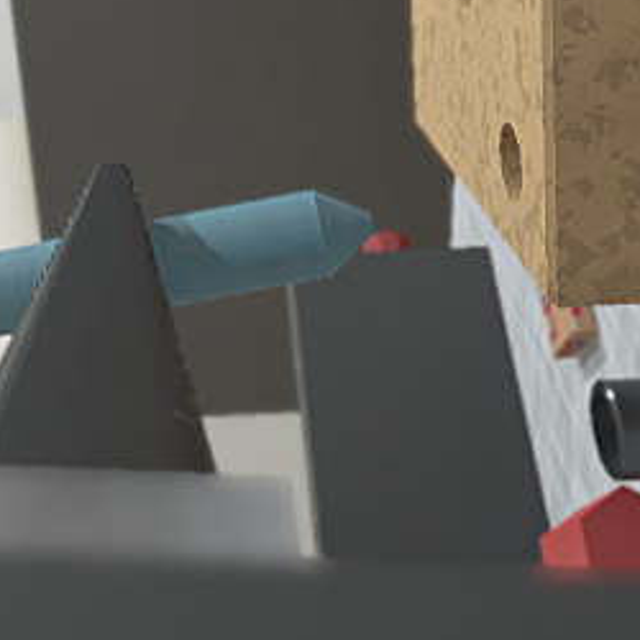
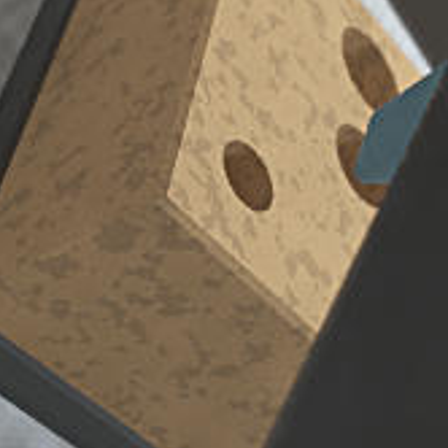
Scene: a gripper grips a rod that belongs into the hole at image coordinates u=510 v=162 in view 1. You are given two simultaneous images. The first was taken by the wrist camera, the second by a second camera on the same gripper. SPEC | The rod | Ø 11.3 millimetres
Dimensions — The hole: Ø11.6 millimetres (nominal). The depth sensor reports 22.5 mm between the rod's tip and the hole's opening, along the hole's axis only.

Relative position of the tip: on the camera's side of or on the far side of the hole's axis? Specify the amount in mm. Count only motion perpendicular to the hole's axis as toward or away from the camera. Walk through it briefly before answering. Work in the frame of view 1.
View 1: tip at (372, 223), hole at (510, 162)
View 2: tip at (360, 174), hole at (248, 175)
Let g be the gap along the axis, d the offset away from view 1's camera, and s the offset downward in view 1
s ≈ 7.3 mm
In view 1 it looks 18.5 mm out along the axis: 0.97 g + 0.25 d - 0.01 s = 18.5
In view 2 it looks 6.3 mm across the axis (down is positive): -0.8 d - 0.6 s = 6.3
Solving: g = 22.6 mm, d = -13.4 mm
So: Camera's side, 13.4 mm
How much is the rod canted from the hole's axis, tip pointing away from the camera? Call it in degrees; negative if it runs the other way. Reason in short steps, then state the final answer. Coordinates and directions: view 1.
If it were straight, the rod would be seen about 82° from end-on
It's seen about 87° from end-on
Its back end leans 87 - 82 = 5° away from the camera, so its tip points towards the camera
So: -5
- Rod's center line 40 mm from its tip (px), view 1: (80, 278)
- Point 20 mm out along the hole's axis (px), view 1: (372, 169)
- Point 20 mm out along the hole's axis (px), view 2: (362, 120)
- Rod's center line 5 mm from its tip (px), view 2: (389, 154)
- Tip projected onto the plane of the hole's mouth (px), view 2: (222, 240)
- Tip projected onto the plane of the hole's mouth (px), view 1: (542, 214)
